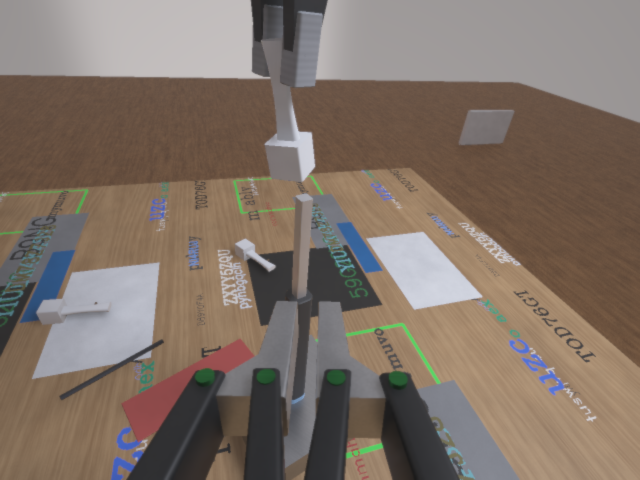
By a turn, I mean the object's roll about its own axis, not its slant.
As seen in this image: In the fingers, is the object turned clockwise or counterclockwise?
counterclockwise
